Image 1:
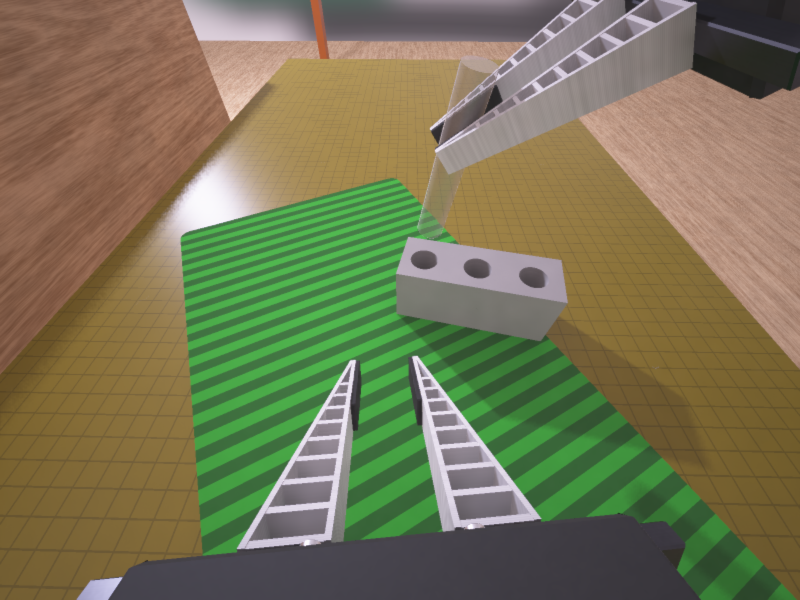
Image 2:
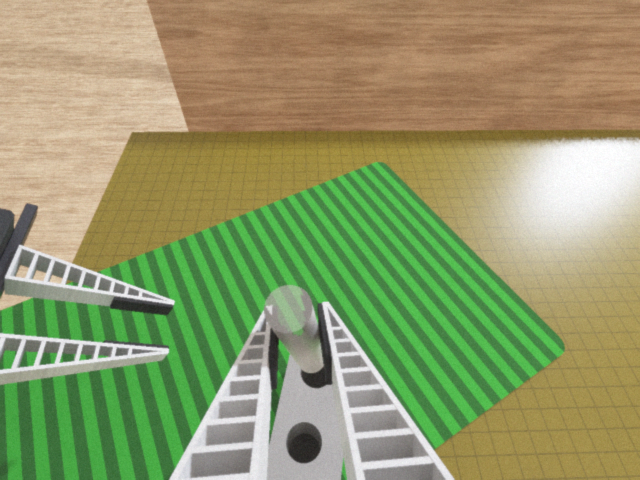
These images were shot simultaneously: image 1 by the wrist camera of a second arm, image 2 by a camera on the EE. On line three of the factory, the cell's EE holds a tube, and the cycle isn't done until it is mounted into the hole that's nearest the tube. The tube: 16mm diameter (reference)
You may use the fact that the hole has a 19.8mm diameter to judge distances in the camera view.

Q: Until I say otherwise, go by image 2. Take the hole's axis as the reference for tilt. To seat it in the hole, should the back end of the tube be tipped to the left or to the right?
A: right

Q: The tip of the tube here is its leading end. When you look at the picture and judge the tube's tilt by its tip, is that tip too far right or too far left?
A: The tip is too far right.

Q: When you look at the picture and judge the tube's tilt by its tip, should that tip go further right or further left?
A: The tip should go further left.

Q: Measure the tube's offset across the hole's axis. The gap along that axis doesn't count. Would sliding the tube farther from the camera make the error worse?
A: No

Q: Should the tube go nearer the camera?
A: No

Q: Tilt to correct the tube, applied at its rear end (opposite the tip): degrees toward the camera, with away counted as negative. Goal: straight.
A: -8°

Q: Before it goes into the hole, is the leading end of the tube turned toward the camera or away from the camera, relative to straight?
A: away

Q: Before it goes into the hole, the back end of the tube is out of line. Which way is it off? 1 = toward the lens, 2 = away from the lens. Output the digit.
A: 1

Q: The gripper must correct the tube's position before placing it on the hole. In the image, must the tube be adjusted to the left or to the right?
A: To the right

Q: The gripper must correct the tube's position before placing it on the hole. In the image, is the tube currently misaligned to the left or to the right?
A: To the left
